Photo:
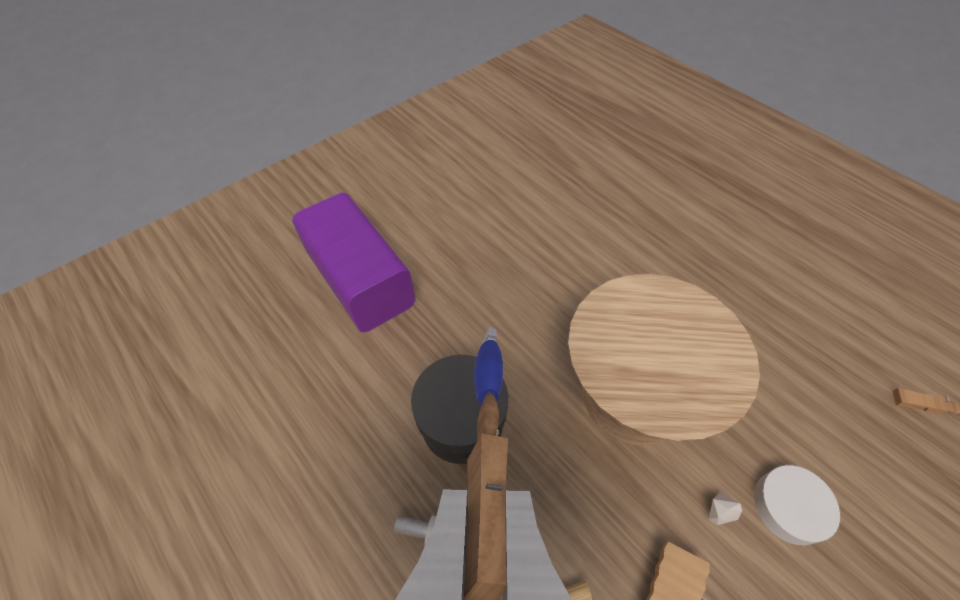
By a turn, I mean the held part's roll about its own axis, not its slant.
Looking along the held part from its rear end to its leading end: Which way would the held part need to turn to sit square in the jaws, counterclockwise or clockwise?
Counterclockwise
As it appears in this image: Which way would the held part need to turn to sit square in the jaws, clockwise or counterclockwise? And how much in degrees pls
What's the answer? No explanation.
16° counterclockwise
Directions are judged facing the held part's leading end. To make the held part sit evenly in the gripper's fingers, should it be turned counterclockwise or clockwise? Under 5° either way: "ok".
Clockwise
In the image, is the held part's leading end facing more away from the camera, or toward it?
Away
